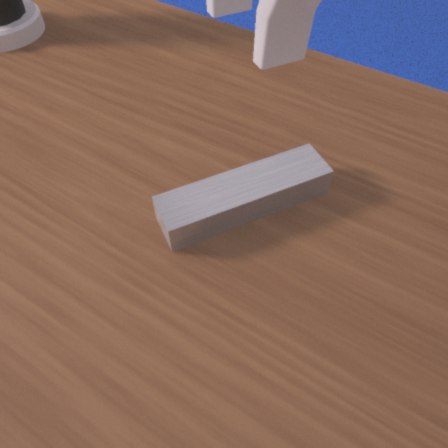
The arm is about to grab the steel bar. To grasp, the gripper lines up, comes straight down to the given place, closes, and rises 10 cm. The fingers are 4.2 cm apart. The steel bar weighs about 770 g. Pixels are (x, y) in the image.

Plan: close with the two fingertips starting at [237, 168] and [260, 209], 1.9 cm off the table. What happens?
It's held firmly, and lifts cleanly.
